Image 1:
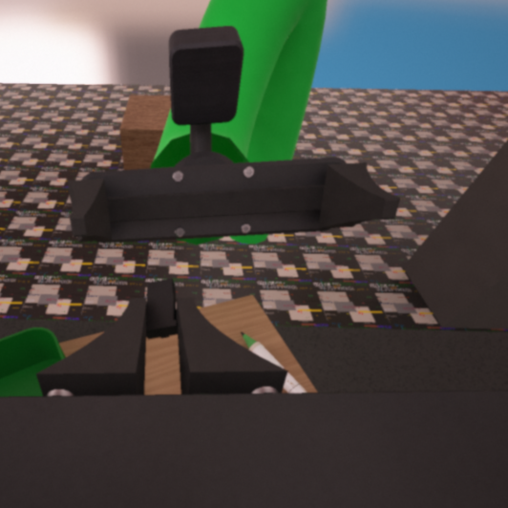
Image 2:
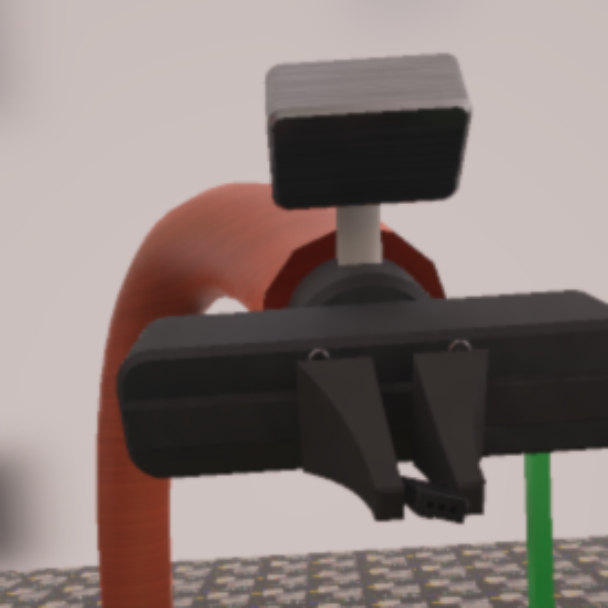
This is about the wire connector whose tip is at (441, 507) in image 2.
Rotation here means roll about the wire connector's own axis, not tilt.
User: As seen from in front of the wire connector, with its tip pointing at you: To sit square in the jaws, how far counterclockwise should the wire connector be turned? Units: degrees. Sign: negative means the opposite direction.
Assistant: 16
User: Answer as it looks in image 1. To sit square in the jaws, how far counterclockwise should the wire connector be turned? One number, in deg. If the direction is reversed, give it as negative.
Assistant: -16
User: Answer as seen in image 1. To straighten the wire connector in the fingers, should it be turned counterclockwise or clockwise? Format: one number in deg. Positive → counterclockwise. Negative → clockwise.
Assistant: -16
